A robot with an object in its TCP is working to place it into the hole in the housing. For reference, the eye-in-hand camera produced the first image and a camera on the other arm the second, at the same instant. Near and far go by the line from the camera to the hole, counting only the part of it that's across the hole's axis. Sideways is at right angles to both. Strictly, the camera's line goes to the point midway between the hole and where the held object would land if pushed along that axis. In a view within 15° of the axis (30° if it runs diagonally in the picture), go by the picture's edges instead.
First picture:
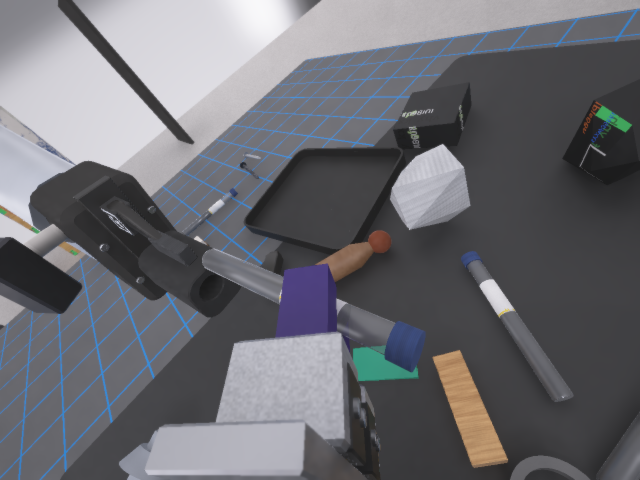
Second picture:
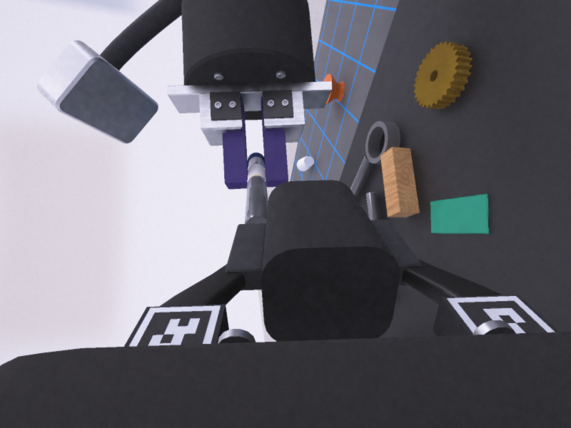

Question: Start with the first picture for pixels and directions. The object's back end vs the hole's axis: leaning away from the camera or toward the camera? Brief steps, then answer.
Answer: If it were straight, the object would be seen about 44° from end-on
It's seen about 40° from end-on
Its back end leans 44 - 40 = 4° toward the camera, so its leading end points away from the camera
Answer: Toward

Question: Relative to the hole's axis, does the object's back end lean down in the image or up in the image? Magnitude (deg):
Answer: Up, 1°

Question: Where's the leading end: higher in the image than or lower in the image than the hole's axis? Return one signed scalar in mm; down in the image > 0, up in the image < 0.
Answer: -12.1

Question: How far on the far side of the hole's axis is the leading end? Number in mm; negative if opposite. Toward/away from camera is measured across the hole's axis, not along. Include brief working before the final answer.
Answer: The first picture: leading end at (210, 258), hole at (212, 287)
The second picture: leading end at (257, 226), hole at (301, 210)
Let g be the gap along the axis, d the offset away from the first picture's camera, and s the offset downward in the first picture
s ≈ -12.1 mm
In the first picture it looks -8.4 mm out along the axis: 0.73 g + 0.68 d + 0.03 s = -8.4
In the second picture it looks -18.2 mm across the axis (right is positive): 0.9 d + 0.43 s = -18.2
Solving: g = 2.4 mm, d = -14.4 mm
Answer: -14.4
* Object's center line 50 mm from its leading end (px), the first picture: (287, 293)
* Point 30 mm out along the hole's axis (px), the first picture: (253, 311)
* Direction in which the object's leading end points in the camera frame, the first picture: [-0.81, -0.23, 0.55]
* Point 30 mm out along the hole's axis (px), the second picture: (297, 184)
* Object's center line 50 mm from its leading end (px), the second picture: (256, 185)
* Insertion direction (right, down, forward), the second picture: [0.02, 0.42, -0.91]
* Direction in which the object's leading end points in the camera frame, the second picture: [0.09, 0.42, -0.90]
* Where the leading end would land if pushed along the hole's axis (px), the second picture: (257, 229)
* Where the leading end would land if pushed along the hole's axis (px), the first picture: (207, 256)

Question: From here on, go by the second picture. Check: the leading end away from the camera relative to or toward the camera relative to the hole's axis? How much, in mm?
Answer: Away, 8.1 mm

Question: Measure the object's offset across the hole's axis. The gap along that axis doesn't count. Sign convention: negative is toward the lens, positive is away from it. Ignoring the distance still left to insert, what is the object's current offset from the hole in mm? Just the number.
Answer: 8.1
